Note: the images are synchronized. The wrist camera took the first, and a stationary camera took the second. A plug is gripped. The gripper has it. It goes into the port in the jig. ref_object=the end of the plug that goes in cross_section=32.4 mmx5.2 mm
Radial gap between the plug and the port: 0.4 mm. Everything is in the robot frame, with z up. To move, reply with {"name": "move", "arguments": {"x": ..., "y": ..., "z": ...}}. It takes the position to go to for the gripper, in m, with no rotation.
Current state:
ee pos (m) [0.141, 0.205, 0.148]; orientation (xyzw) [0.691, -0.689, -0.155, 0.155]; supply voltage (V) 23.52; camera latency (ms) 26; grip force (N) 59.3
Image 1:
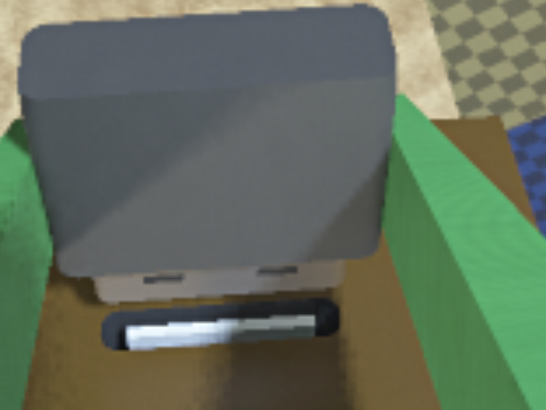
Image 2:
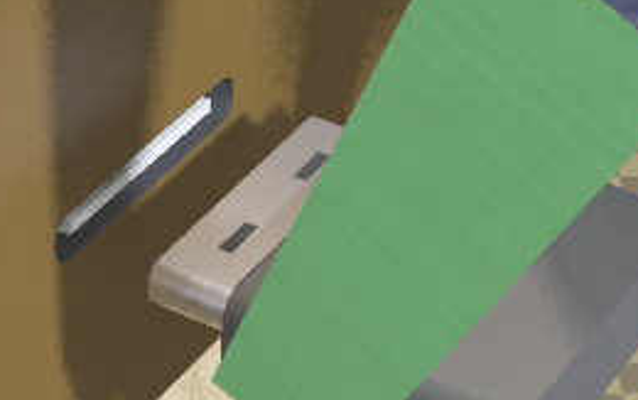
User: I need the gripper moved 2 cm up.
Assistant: {"name": "move", "arguments": {"x": 0.141, "y": 0.205, "z": 0.168}}
